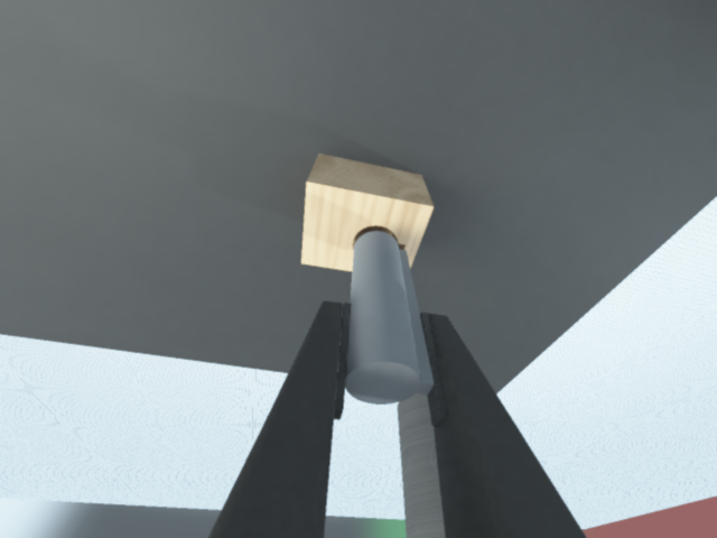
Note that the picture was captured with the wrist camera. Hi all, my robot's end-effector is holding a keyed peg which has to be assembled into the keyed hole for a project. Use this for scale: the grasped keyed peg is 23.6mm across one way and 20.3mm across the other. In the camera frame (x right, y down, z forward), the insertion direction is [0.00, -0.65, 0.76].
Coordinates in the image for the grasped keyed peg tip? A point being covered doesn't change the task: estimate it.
(376, 251)

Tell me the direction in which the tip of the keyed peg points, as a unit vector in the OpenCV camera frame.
[-0.01, -0.61, 0.79]

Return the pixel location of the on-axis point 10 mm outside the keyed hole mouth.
(375, 258)

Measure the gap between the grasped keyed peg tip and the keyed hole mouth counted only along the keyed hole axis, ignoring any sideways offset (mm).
7.7 mm

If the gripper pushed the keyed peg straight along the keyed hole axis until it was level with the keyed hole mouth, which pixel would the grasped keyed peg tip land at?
(375, 241)

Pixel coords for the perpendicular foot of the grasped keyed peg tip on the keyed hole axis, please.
(375, 255)

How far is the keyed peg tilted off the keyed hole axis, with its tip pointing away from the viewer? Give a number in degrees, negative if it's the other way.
+2

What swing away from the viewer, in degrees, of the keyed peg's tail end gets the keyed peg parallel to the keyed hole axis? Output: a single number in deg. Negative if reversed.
+2

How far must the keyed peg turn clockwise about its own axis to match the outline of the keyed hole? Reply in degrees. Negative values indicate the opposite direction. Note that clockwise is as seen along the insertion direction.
+2

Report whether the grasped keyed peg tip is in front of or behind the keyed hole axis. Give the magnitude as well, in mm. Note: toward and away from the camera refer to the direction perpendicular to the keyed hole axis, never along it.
in front, 2.2 mm

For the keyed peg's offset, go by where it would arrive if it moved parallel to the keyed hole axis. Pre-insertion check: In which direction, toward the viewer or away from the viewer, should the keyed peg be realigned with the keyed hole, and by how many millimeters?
Away from the viewer, 2.2 mm
